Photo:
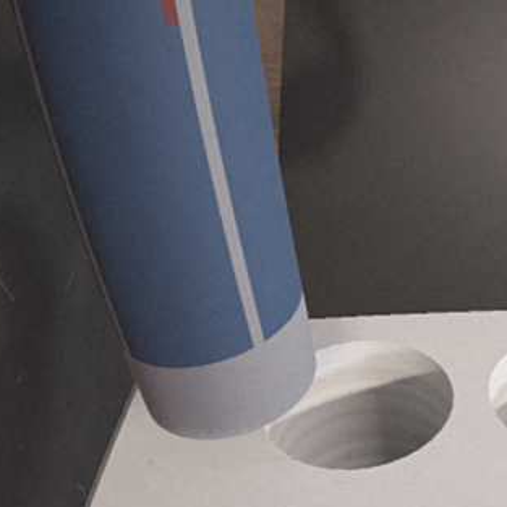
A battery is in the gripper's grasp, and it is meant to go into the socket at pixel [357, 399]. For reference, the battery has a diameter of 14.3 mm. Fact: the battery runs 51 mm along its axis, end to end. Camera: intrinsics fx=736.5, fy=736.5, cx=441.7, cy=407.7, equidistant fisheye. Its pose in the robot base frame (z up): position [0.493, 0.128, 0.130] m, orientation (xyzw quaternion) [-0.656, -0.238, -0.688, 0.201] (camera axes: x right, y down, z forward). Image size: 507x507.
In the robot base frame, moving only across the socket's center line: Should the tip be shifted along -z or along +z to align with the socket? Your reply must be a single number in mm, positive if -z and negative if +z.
-10.0

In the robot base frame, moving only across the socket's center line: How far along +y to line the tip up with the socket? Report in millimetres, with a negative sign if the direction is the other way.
0.5

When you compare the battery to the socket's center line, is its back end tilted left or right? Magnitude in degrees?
1 degree left

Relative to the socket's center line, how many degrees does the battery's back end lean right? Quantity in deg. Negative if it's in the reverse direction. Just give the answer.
-1

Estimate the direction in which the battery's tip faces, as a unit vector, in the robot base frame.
[0.98, -0.18, 0.11]

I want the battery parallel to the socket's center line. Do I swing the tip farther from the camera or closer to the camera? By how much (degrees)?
1 degree closer
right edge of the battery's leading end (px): (316, 359)
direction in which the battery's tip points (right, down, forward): [0.05, 0.73, 0.69]
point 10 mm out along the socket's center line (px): (342, 295)
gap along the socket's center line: 2.5 mm
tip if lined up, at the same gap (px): (353, 375)
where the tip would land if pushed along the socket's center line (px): (237, 403)
